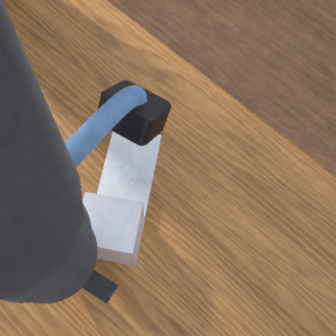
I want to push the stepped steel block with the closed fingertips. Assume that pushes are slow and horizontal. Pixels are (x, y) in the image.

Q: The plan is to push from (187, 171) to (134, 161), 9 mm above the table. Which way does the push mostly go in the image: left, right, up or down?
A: left

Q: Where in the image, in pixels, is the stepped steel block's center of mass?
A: (117, 211)

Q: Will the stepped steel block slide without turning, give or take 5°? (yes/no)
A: no
